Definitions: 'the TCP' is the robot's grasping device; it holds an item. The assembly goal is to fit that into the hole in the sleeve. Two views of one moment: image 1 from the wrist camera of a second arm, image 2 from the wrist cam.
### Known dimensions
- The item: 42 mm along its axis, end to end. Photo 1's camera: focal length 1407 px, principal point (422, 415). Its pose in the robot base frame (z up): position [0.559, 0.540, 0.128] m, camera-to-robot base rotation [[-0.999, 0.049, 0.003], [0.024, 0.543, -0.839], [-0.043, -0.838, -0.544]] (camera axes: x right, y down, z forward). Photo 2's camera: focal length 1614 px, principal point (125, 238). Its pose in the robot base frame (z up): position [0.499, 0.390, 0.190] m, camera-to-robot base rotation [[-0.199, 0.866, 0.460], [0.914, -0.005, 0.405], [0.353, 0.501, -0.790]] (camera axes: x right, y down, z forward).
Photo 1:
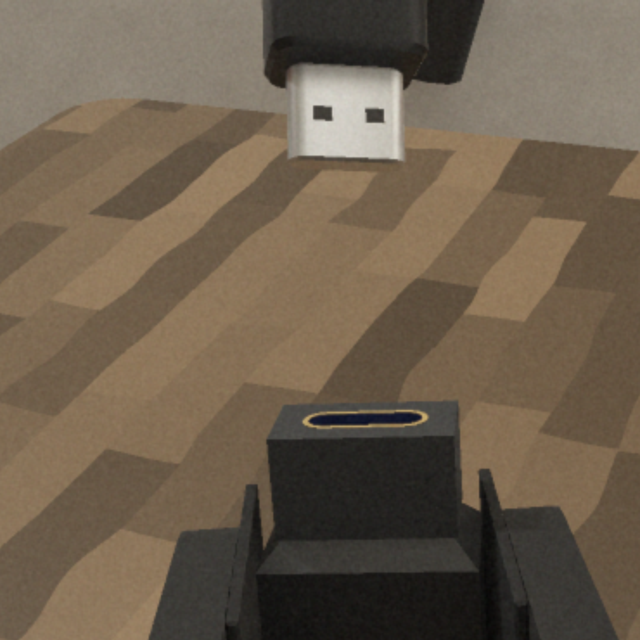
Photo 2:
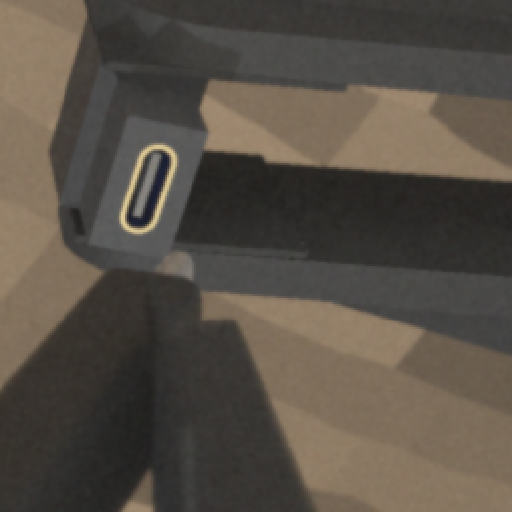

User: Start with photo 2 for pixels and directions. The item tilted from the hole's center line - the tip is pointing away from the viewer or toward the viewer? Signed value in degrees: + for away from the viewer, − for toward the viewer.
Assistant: +14
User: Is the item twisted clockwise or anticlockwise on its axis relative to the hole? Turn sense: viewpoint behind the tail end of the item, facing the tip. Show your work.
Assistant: Across its tip, its midline runs from (165, 294) to (194, 298)
Matched to the hole, that would run from (166, 290) to (193, 302)
So it's rolled about 17° anticlockwise
Answer: Anticlockwise
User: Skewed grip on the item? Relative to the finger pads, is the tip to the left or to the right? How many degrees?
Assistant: Right, 24°
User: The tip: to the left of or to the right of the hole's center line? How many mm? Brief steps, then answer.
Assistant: Tip at (179, 296), hole at (148, 189)
Gap along the axis ≈ 18.8 mm
Pushed straight in, it lands at (147, 190)
Its miss has a component of 0.6 px to the left
Scale that way ≈ 10.87 px/mm
Offset = 0.6 / 10.87 = 0.1 mm
Answer: Left, 0.1 mm
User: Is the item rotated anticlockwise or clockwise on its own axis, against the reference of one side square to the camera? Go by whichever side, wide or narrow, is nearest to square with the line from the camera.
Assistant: Anticlockwise
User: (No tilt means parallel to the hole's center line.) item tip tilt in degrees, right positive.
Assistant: 24
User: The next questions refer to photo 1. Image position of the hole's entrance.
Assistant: (365, 419)
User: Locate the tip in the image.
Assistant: (347, 166)
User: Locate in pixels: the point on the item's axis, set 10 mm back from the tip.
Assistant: (343, 30)
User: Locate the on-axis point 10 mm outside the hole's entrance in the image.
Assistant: (356, 288)
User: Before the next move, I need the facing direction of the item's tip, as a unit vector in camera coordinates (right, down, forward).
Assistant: [0.03, 0.99, -0.14]
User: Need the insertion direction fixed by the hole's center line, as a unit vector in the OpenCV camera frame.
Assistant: [0.05, 0.94, 0.33]
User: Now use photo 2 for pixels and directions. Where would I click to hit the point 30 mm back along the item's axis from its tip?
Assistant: (41, 478)
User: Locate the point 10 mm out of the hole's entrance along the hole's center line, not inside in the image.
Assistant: (164, 242)
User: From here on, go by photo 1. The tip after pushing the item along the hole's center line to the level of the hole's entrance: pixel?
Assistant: (363, 419)
